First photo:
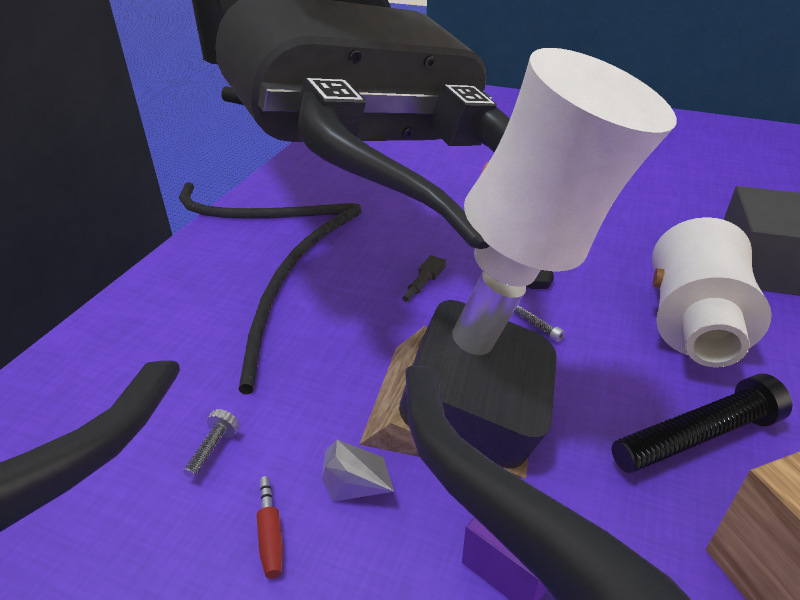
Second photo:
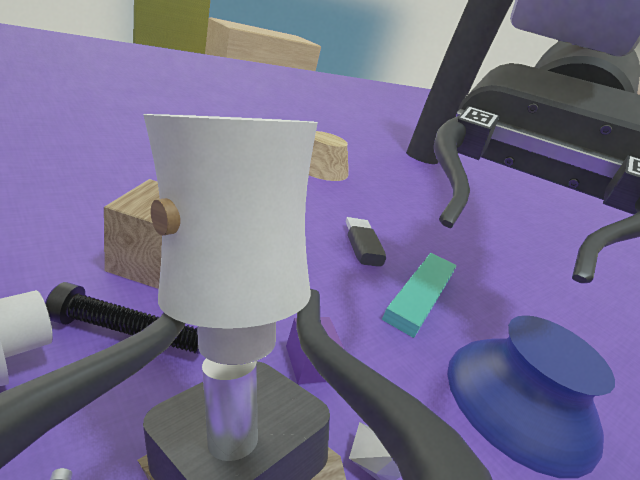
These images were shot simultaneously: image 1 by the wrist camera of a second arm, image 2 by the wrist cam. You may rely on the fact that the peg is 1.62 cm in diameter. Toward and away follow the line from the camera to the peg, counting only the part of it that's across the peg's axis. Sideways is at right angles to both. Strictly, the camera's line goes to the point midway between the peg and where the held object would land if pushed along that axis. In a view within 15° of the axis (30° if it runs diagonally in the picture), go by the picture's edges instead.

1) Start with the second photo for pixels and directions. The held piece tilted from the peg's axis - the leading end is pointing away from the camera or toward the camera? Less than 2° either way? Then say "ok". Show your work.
If it were straight, the held piece would be seen about 58° from end-on
It's seen about 59° from end-on
Its rear end leans 59 - 58 = 1° away from the camera, so its leading end points toward the camera
Answer: ok

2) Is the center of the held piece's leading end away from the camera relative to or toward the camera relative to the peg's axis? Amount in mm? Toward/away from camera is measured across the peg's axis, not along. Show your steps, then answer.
The second photo: leading end at [237, 343], peg at [229, 363]
The first photo: leading end at [505, 263], peg at [504, 281]
Let g be the gap along the axis, d the offset away from the second photo's camera, and s the offset to the right in the second photo
s ≈ 2.6 mm
In the second photo it looks 5.3 mm out along the axis: 0.83 g + 0.56 d - 0.01 s = 5.3
In the first photo it looks -2.6 mm across the axis (right is positive): 0.91 d - 0.41 s = -2.6
Solving: g = 7.6 mm, d = -1.7 mm
Answer: toward, 1.7 mm

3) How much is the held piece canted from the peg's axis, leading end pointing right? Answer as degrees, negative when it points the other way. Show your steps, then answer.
Leading end at [237, 343]
50 mm back along its center line: [235, 174]
If it were straight, that would be at [231, 175]
The difference has a component of 3.4 px right
At about 3.94 px/mm, that's 3.4 / 3.94 = 0.9 mm
Its rear end leans asin(0.9 / 50) = 1° that way, so its leading end points left
Answer: -1
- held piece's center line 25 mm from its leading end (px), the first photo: [538, 204]
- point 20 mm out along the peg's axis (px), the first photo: [529, 236]
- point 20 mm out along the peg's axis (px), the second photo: [227, 304]
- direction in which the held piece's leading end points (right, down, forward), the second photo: [-0.05, 0.95, 0.30]
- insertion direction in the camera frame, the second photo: [-0.03, 0.95, 0.32]
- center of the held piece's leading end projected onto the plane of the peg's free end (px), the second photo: [238, 365]
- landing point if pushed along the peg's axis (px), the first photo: [496, 279]

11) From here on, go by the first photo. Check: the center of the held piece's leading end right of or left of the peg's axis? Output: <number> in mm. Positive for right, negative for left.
-2.6

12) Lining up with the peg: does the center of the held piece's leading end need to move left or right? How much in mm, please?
right, 2.6 mm

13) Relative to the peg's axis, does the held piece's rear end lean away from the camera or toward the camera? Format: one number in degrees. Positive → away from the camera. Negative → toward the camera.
-1

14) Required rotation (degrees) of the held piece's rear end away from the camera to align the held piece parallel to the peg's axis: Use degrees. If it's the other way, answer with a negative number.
1
